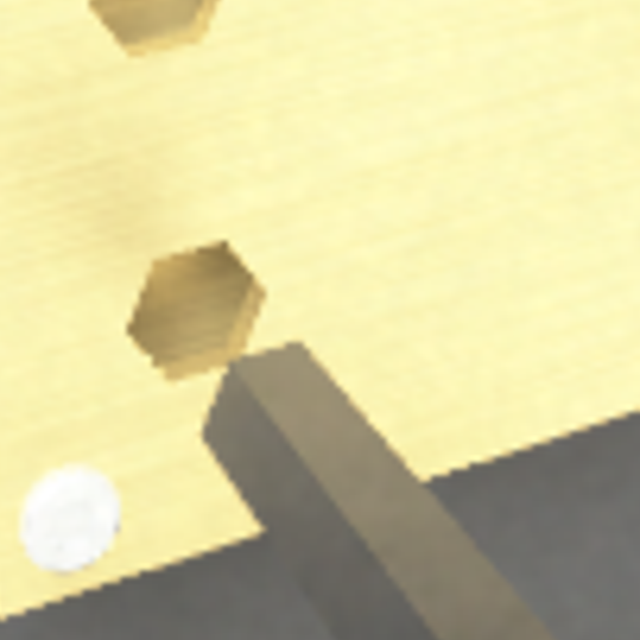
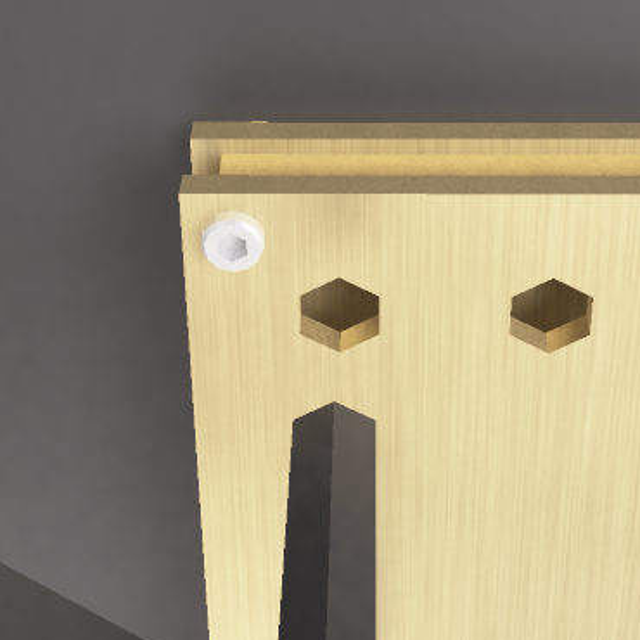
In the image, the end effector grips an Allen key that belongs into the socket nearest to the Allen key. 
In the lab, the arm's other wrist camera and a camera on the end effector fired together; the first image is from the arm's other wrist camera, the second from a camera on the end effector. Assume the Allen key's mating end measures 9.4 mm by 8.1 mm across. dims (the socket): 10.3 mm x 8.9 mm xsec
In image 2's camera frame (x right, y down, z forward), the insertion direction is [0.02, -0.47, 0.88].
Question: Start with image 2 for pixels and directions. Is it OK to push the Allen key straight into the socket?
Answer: Yes. It's lined up and straight, so guide it straight in.

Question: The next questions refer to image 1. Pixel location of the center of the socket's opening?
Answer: (197, 312)

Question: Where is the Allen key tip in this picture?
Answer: (269, 409)

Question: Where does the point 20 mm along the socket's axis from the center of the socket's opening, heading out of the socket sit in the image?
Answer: (272, 412)

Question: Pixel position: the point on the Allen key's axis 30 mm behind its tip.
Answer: (421, 610)

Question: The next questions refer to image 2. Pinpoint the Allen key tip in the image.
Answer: (334, 434)

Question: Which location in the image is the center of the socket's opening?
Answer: (339, 315)

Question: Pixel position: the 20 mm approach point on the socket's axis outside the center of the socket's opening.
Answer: (335, 439)

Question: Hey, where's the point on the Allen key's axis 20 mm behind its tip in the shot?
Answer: (329, 588)

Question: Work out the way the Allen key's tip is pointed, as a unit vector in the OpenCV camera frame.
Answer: [0.02, -0.47, 0.88]

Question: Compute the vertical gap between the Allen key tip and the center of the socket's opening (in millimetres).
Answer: 19 mm

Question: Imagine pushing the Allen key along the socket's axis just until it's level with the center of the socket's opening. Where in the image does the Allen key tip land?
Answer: (338, 315)

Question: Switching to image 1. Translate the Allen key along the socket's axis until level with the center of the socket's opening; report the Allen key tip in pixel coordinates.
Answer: (196, 312)
